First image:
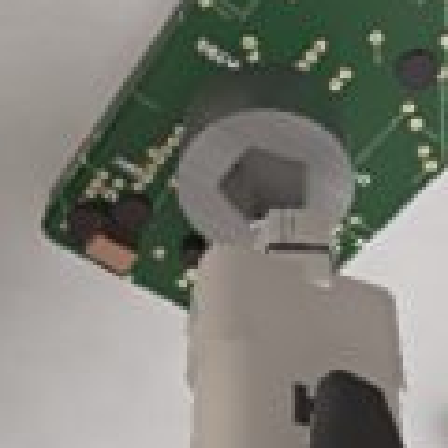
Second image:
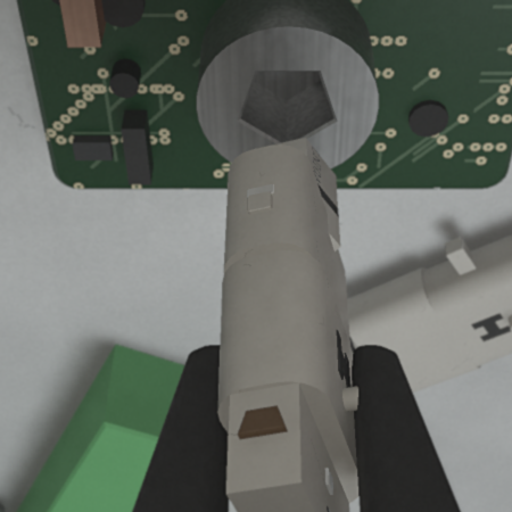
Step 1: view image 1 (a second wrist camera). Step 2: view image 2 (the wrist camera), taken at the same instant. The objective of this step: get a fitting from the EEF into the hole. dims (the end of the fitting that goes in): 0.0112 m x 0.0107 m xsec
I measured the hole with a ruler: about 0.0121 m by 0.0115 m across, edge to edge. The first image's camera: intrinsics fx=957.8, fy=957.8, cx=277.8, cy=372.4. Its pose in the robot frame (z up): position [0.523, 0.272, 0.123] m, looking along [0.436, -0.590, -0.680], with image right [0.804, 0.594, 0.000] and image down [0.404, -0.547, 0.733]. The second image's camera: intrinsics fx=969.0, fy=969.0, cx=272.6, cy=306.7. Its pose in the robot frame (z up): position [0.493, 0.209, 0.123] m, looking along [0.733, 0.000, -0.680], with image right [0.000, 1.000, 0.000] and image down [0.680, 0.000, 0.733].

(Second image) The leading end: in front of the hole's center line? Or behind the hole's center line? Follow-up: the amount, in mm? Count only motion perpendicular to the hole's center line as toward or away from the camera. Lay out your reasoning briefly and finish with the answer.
The second image: leading end at (289, 171), hole at (287, 107)
The first image: leading end at (295, 238), hole at (265, 188)
Let g be the gap along the axis, d the offset away from the second image's camera, and s the offset to the right in the second image
s ≈ 0.0 mm
In the second image it looks 7.8 mm out along the axis: 0.58 g + 0.81 d = 7.8
In the first image it looks 3.9 mm across the axis (right is positive): 0.83 d + 0.56 s = 3.9
Solving: g = 6.9 mm, d = 4.7 mm
Final answer: 4.7 mm behind

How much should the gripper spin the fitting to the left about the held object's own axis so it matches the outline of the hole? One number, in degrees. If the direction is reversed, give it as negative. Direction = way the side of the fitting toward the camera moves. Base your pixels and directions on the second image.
-16

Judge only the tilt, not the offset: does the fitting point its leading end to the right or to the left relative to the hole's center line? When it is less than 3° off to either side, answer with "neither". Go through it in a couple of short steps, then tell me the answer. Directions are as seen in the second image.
Leading end at (289, 171)
30 mm back along its center line: (292, 353)
If it were straight, that would be at (292, 353)
The difference has a component of 0.0 px to the left
At about 9.54 px/mm, that's 0.0 / 9.54 = 0.0 mm
Its tail end leans asin(0.0 / 30) = 0° that way
Final answer: neither
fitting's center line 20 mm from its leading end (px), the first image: (297, 350)
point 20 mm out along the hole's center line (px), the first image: (263, 291)
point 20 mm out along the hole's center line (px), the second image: (289, 212)
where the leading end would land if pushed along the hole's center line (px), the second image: (288, 137)
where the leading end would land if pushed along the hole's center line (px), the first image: (294, 204)
